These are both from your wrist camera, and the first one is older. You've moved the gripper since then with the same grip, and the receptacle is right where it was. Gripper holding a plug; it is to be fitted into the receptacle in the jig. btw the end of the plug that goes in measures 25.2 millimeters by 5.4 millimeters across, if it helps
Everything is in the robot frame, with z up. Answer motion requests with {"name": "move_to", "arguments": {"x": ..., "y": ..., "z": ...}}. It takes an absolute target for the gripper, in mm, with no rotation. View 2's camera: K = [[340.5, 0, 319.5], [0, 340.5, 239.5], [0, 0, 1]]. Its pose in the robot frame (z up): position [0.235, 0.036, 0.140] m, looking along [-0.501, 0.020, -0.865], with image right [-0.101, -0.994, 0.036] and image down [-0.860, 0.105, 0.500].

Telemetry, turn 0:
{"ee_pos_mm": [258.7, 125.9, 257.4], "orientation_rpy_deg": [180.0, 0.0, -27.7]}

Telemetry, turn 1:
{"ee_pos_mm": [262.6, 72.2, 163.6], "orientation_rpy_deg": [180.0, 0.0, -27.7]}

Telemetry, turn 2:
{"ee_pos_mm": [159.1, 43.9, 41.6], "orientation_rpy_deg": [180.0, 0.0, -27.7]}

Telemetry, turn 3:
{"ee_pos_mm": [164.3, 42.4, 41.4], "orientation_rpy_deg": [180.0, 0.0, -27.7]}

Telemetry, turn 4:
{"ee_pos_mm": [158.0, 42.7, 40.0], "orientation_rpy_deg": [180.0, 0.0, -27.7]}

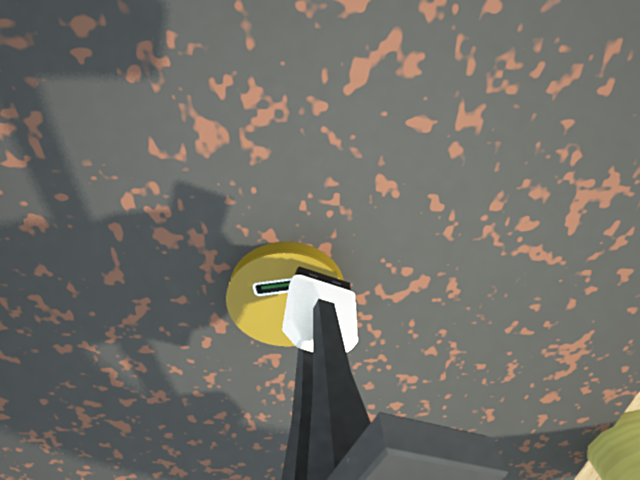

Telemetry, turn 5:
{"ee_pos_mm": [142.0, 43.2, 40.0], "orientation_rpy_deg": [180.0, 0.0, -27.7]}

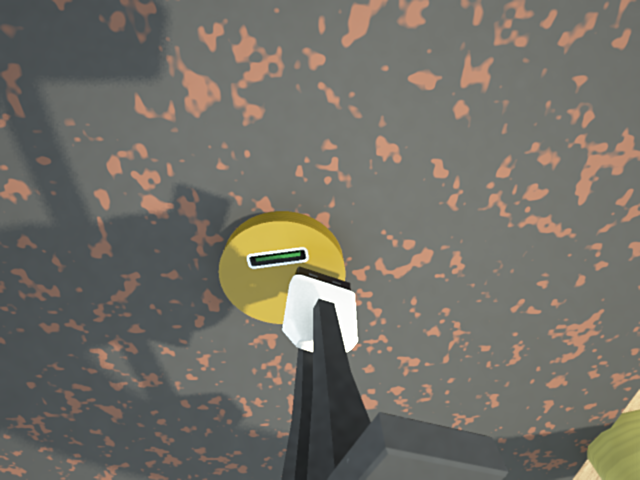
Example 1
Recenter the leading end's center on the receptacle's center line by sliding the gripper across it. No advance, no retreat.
{"name": "move_to", "arguments": {"x": 150.7, "y": 62.5, "z": 40.0}}
